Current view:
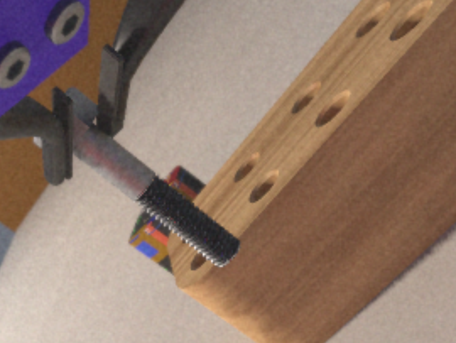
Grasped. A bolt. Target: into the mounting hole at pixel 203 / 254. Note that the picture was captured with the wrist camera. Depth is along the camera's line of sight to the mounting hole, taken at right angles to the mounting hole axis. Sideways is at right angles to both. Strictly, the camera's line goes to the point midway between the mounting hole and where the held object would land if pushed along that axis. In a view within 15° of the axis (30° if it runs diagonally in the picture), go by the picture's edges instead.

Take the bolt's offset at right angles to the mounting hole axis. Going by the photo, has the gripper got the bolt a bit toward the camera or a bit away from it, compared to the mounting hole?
A bit toward the camera, 18 mm.
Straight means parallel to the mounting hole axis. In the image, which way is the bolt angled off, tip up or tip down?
Tip down
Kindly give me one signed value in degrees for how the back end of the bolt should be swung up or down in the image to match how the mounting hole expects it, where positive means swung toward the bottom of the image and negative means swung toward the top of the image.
+2°
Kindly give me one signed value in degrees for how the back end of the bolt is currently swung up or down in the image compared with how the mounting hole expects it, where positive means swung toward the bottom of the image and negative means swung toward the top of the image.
-2°
